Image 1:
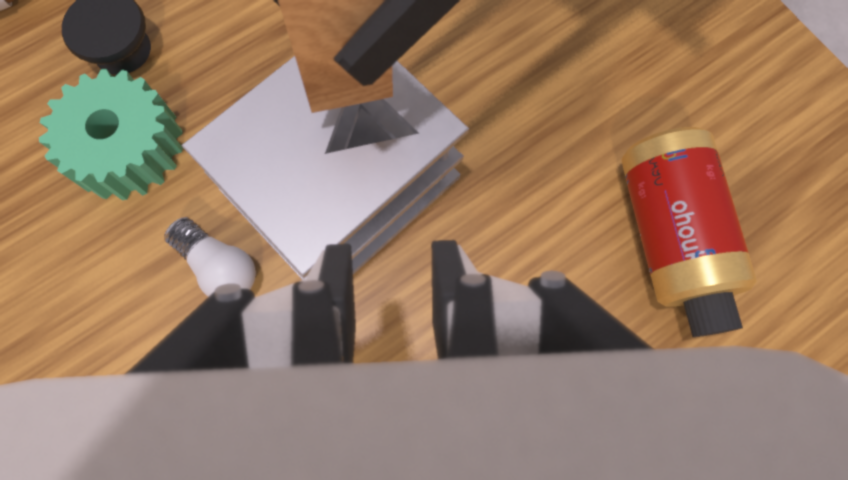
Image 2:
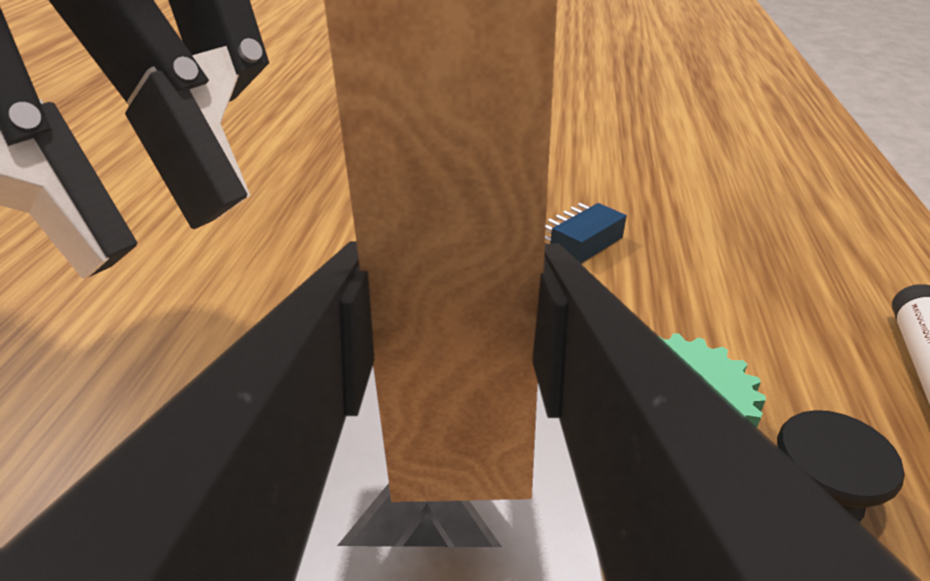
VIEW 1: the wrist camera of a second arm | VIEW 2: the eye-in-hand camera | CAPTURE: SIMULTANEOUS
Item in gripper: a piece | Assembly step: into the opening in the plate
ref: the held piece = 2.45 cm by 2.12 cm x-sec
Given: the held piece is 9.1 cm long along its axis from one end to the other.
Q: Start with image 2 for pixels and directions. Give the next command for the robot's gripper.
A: Swing the piece's back end 2° right, pivoting on its tip. Move the piece 7.5 mm left. Then slide it straight in.
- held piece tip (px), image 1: (347, 83)
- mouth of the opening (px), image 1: (366, 118)
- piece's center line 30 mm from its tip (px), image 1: (338, 27)
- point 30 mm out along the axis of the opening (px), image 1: (358, 68)
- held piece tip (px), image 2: (461, 468)
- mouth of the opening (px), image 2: (421, 506)
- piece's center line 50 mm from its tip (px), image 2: (452, 233)
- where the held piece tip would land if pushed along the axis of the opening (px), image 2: (460, 508)
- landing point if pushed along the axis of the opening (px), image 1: (351, 102)
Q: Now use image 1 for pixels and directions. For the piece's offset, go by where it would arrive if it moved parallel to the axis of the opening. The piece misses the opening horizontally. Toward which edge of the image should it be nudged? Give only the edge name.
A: right
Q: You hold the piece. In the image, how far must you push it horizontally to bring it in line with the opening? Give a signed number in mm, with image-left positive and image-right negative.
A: -3.7 mm
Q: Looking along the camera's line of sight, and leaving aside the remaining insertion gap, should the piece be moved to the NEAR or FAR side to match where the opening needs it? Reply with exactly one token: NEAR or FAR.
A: NEAR
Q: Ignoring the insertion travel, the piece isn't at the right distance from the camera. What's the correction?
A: Bring it closer to the camera.
